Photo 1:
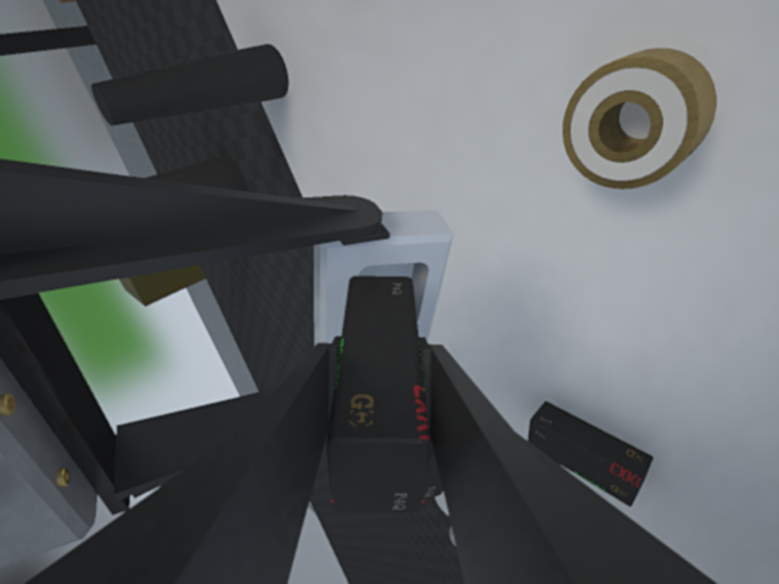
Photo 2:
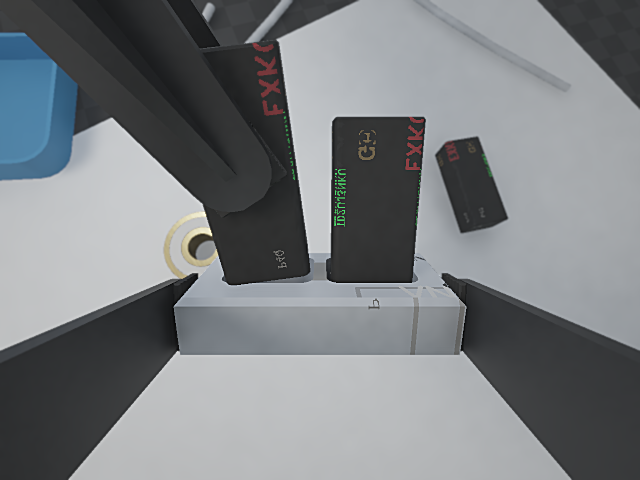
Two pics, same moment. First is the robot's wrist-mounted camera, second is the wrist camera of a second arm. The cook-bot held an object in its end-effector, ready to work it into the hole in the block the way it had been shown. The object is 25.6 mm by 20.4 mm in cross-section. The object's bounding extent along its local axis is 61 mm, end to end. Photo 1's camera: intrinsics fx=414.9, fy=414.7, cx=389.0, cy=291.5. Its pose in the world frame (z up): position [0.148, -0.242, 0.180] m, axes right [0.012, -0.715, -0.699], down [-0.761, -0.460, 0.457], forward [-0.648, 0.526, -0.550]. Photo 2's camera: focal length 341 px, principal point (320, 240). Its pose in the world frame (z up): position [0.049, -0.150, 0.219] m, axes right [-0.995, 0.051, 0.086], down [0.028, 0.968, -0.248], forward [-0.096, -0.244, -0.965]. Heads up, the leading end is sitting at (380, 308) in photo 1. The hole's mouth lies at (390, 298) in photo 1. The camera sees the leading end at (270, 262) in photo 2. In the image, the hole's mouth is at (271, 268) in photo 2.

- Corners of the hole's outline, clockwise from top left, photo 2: (236, 257), (314, 257), (313, 282), (218, 282)
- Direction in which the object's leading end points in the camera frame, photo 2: [0.10, 0.85, 0.52]
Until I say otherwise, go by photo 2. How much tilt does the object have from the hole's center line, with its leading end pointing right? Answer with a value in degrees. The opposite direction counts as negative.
8
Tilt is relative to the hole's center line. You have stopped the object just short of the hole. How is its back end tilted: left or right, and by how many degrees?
Left, 8°
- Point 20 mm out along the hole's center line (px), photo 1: (407, 340)
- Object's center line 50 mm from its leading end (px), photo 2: (234, 98)
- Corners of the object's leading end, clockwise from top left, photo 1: (350, 276), (411, 277), (407, 337), (352, 336)
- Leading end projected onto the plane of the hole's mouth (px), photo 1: (377, 300)
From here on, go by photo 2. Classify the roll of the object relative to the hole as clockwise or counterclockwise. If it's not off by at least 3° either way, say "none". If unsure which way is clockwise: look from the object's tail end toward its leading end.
Counterclockwise
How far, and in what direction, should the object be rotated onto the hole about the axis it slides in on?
4 degrees clockwise
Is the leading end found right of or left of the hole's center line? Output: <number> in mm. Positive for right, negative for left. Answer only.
0
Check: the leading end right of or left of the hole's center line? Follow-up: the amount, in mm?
0 mm
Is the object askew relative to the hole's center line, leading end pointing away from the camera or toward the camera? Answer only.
Away
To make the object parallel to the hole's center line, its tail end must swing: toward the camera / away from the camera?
Away
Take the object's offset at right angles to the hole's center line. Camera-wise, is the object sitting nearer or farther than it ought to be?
nearer
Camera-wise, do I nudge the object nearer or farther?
farther
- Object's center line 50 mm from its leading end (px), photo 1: (378, 434)
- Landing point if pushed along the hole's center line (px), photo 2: (270, 273)
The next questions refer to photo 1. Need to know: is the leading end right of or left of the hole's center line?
Left
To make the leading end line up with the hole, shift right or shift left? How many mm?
Right, 4 mm
